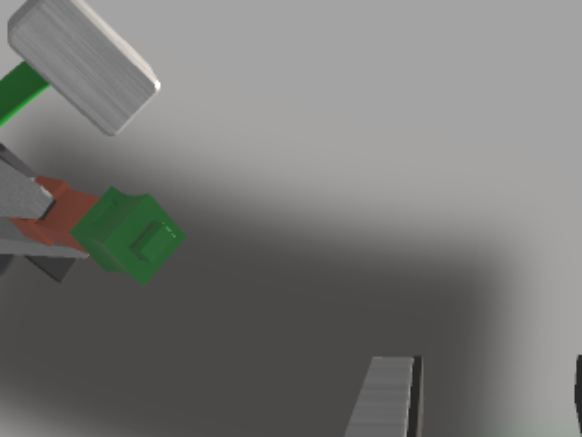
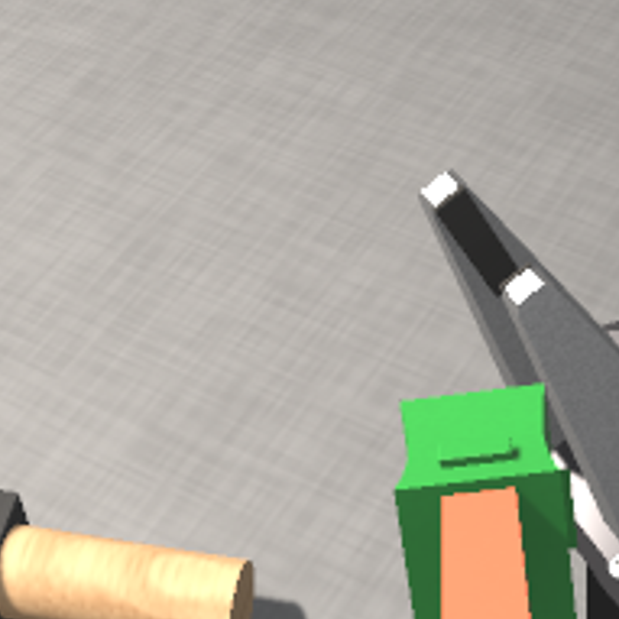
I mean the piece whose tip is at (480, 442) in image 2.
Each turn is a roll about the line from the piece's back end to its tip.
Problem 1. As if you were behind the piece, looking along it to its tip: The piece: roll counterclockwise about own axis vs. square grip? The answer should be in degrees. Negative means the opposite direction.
7.7

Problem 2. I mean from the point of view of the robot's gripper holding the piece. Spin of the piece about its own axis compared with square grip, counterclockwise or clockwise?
Counterclockwise

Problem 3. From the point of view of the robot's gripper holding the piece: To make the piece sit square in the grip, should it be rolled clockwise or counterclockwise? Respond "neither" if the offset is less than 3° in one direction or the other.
Clockwise

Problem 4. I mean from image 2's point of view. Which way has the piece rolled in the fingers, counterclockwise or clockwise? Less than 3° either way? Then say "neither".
Counterclockwise
